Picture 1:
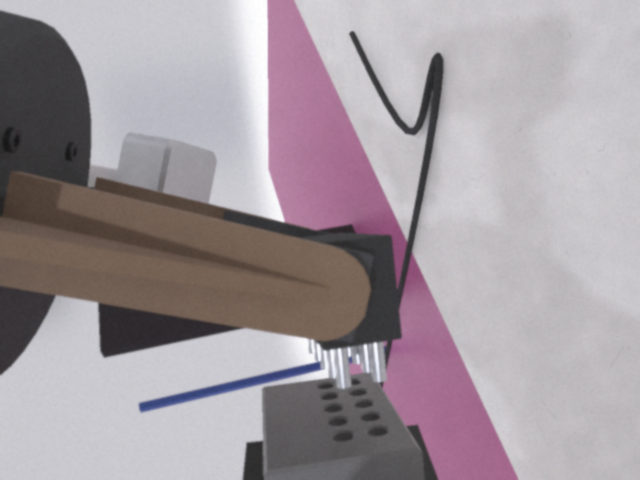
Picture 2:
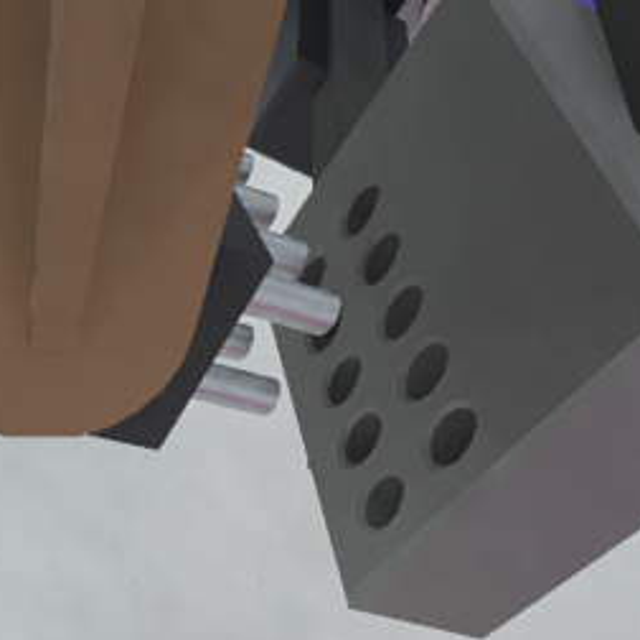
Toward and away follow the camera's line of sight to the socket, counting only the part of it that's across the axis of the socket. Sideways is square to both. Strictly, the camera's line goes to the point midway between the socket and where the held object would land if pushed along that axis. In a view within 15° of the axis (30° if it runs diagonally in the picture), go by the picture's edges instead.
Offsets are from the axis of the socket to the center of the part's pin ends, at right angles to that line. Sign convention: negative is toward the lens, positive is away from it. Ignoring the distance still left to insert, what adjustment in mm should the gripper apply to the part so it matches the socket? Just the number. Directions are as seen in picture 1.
6.2
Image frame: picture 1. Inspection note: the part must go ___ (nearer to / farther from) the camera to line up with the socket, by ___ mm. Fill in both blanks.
Farther from, 6.2 mm
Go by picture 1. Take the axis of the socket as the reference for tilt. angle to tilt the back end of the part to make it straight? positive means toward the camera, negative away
+4°
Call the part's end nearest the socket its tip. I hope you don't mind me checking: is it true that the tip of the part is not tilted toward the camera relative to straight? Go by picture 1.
No
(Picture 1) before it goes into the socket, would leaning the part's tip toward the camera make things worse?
yes
